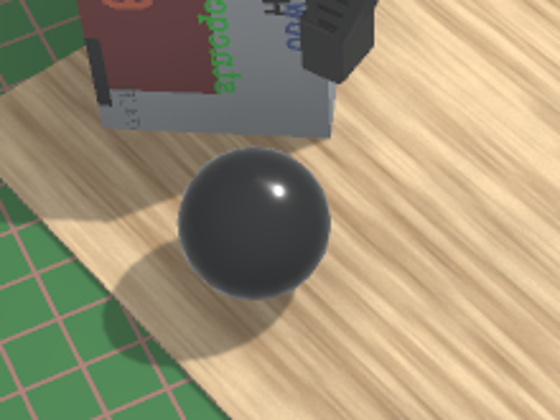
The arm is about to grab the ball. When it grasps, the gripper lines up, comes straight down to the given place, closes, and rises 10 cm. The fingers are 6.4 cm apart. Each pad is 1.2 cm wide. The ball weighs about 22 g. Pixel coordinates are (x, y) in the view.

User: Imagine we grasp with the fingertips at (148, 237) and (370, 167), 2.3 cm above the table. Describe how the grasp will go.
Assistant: It's held firmly, and lifts cleanly.
